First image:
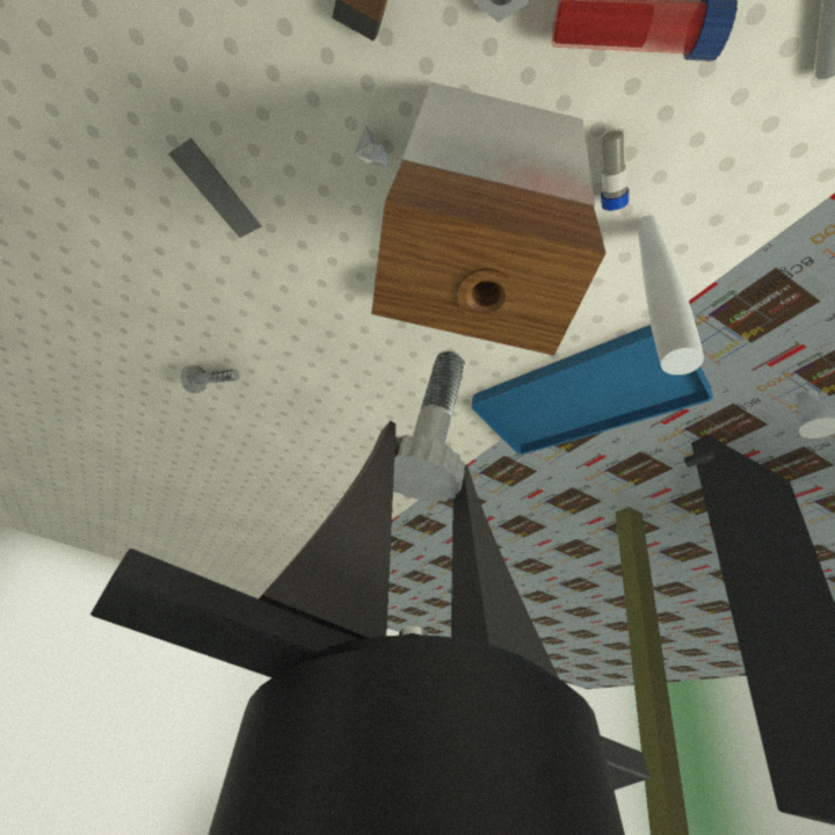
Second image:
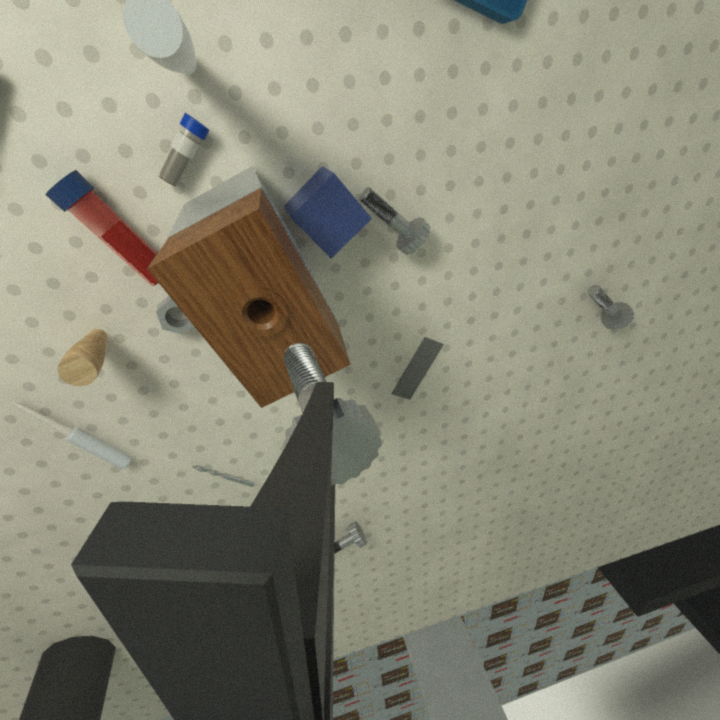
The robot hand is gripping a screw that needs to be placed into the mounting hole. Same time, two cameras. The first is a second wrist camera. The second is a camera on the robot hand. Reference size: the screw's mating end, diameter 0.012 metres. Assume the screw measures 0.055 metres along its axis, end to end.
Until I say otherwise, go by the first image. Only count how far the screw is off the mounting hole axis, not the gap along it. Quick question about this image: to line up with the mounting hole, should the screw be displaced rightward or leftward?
It should be displaced rightward.
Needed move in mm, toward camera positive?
10.0 mm
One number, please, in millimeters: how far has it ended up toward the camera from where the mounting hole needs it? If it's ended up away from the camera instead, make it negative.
-10.0 mm
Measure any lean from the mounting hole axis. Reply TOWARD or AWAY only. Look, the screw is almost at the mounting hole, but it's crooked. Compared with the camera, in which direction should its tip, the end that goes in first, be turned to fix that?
AWAY
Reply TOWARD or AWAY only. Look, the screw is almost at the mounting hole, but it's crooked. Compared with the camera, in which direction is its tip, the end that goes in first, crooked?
TOWARD
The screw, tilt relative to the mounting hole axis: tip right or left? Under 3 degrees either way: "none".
Right
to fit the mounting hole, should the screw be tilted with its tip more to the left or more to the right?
left
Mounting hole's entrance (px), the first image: (485, 296)
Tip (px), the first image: (450, 360)
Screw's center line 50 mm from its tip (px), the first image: (421, 467)
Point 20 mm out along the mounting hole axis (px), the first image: (483, 324)
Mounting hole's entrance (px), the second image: (260, 314)
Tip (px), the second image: (298, 355)
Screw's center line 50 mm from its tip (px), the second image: (332, 441)
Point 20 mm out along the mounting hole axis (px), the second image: (259, 335)
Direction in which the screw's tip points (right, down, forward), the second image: [-0.32, -0.53, 0.78]
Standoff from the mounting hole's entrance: 31.7 mm
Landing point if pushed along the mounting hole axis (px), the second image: (294, 319)
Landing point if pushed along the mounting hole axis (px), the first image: (457, 314)
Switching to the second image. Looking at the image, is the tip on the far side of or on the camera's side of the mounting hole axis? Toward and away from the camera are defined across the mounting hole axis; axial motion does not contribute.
Far side
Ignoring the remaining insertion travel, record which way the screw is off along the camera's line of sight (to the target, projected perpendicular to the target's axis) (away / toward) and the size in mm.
Away, 2.8 mm
